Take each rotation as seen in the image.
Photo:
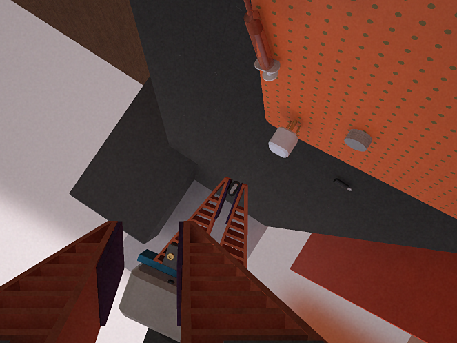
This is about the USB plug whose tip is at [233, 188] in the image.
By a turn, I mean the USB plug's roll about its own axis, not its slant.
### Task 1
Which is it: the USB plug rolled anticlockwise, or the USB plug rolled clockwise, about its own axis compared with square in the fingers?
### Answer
Clockwise
